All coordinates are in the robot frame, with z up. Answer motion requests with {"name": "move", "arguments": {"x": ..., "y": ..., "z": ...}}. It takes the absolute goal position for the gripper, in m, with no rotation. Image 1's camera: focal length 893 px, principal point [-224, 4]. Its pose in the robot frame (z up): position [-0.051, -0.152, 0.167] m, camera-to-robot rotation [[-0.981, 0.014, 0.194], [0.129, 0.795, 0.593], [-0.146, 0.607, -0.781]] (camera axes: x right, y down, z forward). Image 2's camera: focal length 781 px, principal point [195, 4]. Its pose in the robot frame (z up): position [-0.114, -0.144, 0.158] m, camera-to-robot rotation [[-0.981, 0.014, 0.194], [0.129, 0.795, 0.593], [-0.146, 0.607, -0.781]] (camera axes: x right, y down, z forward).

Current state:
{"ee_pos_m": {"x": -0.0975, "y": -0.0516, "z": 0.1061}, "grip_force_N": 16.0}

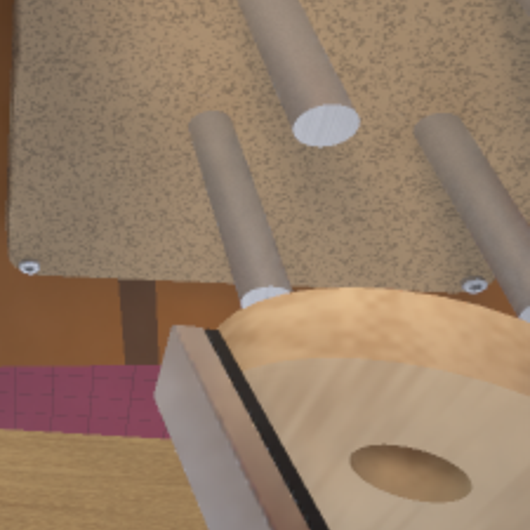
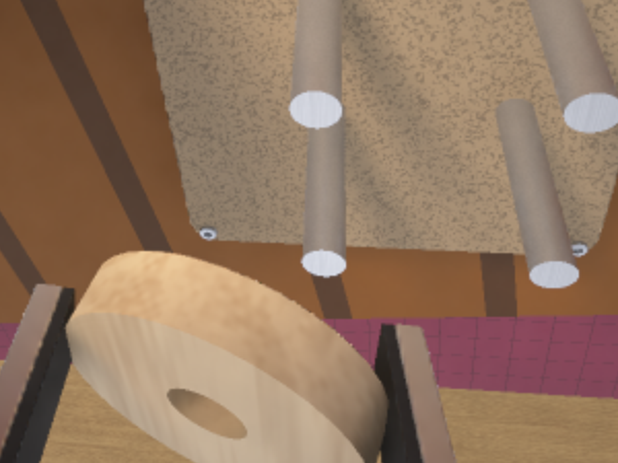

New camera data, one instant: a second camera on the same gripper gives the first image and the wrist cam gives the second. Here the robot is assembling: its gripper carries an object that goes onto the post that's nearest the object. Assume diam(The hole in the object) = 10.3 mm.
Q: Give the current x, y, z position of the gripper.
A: {"x": -0.0975, "y": -0.0516, "z": 0.1061}
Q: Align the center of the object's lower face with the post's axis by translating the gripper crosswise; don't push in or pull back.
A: {"name": "move", "arguments": {"x": -0.1061, "y": -0.0447, "z": 0.1061}}
